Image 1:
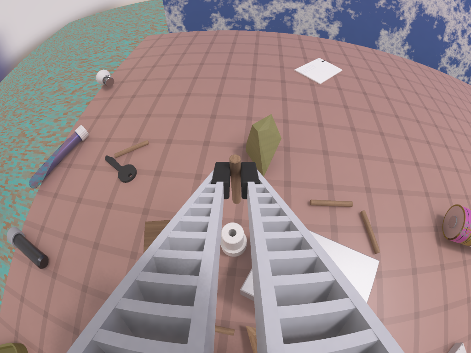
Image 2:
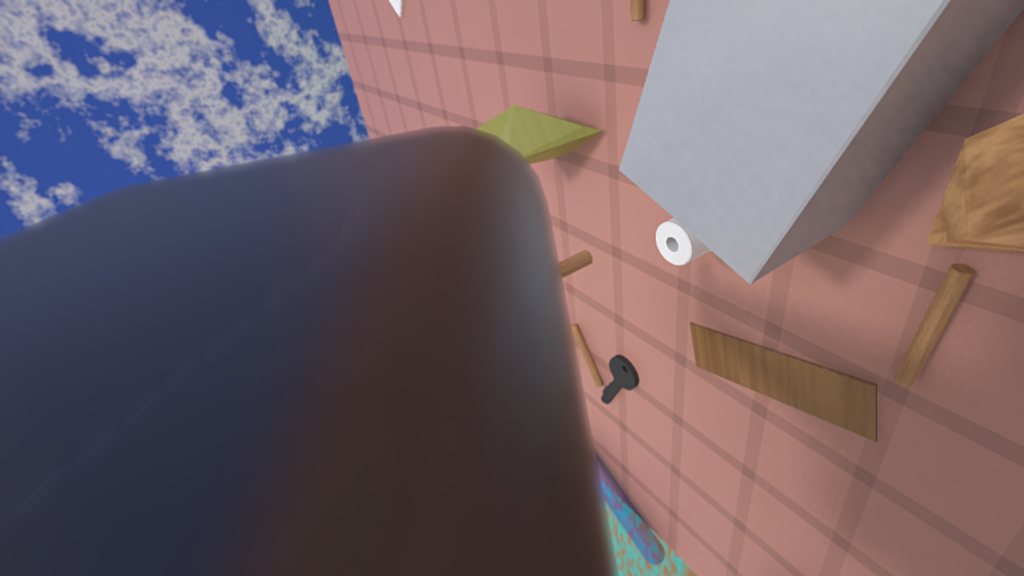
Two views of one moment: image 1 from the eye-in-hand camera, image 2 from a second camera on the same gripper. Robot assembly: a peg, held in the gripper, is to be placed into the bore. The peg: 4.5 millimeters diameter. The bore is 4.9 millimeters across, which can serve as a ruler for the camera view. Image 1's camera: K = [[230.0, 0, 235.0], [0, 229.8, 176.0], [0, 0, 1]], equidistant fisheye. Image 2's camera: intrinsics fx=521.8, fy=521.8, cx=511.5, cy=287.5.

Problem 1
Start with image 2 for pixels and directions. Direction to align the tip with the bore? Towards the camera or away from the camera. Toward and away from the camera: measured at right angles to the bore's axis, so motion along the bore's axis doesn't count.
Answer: towards
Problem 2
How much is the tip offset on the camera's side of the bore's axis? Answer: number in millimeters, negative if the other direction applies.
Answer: -6.7
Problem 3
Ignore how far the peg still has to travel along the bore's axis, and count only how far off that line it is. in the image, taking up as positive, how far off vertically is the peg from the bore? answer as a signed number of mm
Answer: +8.0 mm
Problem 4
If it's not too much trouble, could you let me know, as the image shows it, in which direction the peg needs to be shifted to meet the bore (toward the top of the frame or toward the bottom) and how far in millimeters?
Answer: Toward the bottom of the frame, 8.0 mm
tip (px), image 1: (236, 200)
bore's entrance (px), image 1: (232, 232)
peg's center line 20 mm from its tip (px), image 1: (235, 180)
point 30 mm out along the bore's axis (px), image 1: (230, 212)
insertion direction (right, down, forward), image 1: [0.03, 0.54, 0.84]
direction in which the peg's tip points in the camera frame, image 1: [0.02, 0.55, 0.84]
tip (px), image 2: (588, 256)
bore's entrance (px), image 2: (672, 244)
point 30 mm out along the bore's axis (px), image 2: (595, 285)
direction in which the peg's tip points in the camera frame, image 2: [0.83, -0.40, 0.39]
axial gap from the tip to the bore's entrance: 23.6 mm
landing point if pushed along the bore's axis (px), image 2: (647, 227)
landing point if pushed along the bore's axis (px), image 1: (237, 217)
